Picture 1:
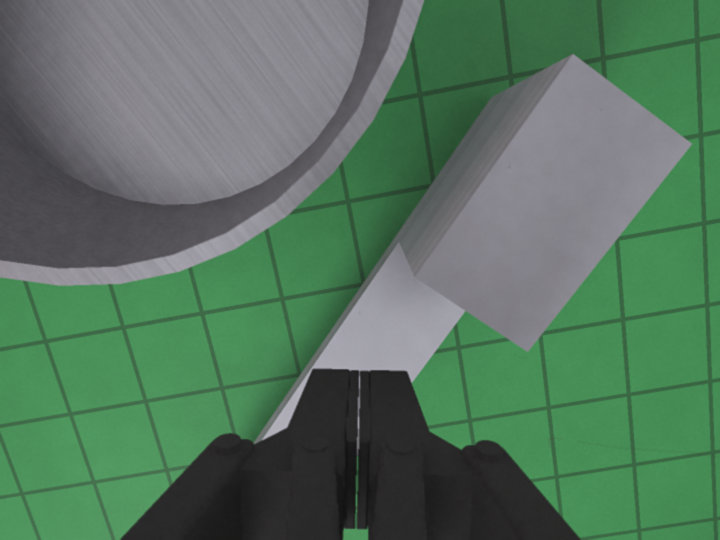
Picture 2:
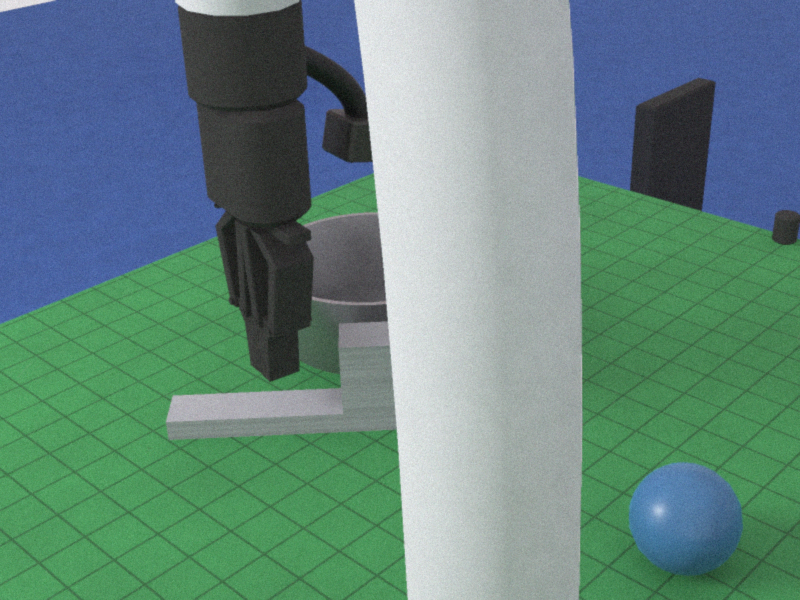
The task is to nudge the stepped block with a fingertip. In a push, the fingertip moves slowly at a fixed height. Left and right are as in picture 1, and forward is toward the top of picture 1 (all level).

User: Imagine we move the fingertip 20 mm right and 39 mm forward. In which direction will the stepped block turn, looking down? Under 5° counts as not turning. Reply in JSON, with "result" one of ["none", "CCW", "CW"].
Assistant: {"result": "none"}
